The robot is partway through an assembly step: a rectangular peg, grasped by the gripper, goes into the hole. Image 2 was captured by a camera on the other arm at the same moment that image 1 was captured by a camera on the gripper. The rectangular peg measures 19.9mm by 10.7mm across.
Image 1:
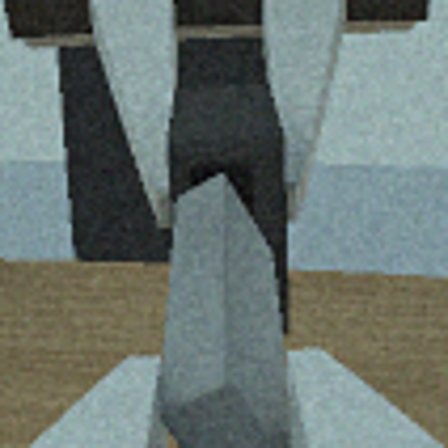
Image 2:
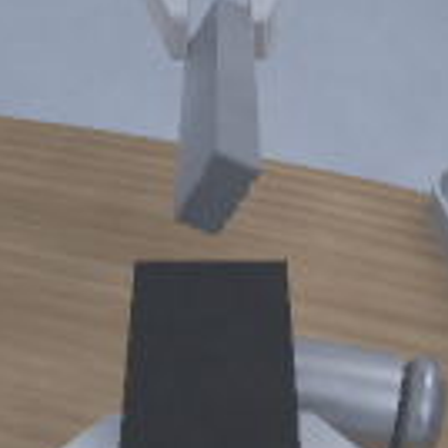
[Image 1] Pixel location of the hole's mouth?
(223, 216)
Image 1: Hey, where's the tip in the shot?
(225, 226)
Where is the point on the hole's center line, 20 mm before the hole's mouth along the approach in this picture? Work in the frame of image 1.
(224, 245)
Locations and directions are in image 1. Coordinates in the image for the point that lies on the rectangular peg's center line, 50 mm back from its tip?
(227, 341)
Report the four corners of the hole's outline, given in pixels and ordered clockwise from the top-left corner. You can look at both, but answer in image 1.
(189, 168), (252, 165), (255, 264), (195, 266)
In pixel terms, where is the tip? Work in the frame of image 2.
(216, 196)
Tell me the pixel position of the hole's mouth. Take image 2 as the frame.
(218, 319)
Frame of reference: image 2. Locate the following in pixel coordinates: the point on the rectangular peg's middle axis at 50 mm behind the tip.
(217, 82)
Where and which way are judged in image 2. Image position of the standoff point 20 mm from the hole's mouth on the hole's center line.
(218, 248)
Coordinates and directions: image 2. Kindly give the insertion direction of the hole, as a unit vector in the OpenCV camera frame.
[0.00, 0.82, -0.58]
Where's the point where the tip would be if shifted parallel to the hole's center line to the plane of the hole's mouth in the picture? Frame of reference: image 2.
(216, 293)
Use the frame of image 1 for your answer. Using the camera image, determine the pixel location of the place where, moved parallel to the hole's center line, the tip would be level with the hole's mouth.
(223, 187)
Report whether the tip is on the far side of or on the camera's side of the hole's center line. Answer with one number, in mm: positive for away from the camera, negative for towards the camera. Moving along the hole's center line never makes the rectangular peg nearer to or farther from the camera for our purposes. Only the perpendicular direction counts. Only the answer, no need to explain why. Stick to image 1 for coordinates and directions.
-6.8
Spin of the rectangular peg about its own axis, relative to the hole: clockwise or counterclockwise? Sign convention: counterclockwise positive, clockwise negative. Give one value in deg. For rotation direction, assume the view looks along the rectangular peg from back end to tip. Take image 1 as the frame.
28
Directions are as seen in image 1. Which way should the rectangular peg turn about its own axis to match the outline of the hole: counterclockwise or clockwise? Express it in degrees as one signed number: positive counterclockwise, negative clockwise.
-28
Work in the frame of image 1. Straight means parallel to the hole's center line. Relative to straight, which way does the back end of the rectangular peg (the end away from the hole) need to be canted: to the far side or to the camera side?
Camera side
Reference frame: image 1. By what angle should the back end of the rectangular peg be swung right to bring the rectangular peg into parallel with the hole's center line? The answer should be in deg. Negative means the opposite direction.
0
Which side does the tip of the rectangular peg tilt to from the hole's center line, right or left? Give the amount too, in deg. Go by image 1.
0°
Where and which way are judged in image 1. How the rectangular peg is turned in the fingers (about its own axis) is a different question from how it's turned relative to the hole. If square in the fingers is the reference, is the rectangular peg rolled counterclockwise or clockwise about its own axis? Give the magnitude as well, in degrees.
Counterclockwise, 28°
